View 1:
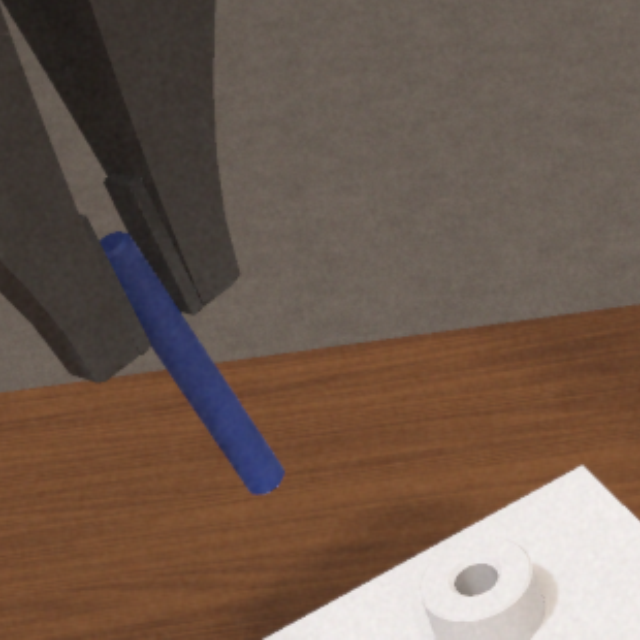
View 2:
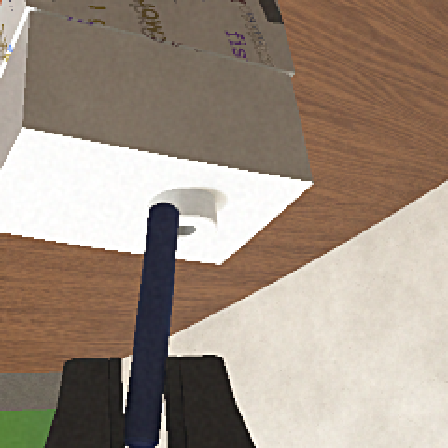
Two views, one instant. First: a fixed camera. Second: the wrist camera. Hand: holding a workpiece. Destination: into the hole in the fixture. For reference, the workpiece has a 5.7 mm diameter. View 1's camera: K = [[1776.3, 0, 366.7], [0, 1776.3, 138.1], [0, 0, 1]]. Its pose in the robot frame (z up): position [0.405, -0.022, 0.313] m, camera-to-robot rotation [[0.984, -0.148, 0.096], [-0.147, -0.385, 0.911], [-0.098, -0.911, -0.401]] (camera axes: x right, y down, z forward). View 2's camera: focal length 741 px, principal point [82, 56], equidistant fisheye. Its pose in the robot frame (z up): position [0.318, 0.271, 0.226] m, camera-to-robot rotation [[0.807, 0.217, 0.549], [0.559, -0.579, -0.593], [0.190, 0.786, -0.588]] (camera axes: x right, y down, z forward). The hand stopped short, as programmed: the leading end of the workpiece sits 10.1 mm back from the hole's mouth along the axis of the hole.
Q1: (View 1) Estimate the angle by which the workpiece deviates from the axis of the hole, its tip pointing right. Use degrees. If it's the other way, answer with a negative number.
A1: 10

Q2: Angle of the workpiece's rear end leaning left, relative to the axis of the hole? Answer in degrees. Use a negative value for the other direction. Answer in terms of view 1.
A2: 10

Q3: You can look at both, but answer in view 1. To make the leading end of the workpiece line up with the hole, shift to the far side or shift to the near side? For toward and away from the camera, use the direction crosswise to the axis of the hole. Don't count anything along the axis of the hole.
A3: Near side

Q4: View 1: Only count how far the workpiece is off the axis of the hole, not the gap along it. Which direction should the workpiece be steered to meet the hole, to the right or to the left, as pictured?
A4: It should be steered to the right.

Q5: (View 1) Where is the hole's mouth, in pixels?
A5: [474, 576]

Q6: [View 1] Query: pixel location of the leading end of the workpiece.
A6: [268, 482]

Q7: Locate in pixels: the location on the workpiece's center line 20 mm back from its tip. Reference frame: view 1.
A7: [199, 379]

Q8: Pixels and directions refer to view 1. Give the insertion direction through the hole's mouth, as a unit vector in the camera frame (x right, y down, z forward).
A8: [0.28, 0.84, 0.46]

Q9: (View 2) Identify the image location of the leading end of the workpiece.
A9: [164, 209]

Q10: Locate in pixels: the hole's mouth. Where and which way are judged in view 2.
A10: [183, 233]

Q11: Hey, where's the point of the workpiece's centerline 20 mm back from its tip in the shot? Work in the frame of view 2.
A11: [154, 307]

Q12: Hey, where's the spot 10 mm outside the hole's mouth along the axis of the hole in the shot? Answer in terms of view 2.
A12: [187, 273]

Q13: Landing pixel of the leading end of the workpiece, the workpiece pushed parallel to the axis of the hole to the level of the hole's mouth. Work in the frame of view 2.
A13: [161, 162]

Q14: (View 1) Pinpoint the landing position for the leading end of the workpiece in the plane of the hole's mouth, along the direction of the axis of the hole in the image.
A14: [289, 536]
